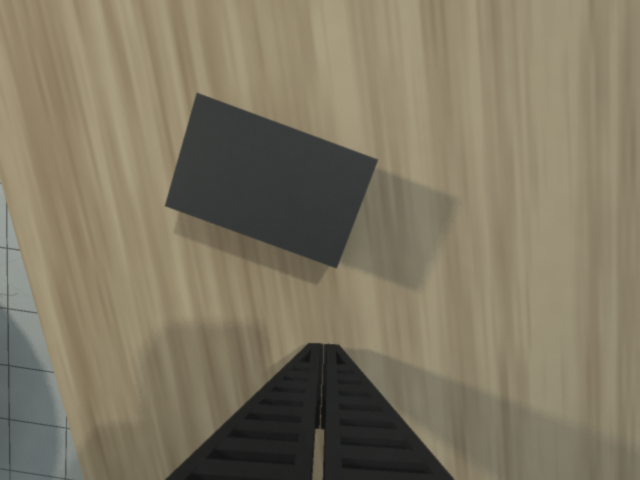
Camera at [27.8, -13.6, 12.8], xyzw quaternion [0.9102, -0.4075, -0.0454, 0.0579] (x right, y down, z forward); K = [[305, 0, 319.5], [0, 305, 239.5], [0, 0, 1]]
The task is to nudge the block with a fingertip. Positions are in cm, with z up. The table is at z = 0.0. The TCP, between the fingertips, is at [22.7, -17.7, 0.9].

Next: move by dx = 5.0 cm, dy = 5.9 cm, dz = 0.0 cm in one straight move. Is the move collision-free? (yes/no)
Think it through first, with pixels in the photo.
Path of the gripper's tip: [323, 354] to [296, 166]
Height above the table: 0.9 cm to 0.9 cm
After 3.6 cm, a finger hits the block at [337, 266].
Answer: no

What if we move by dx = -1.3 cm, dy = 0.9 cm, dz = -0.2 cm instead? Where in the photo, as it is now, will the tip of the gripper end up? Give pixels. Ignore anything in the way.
[287, 359]

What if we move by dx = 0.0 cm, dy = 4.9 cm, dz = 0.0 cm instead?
[233, 277]
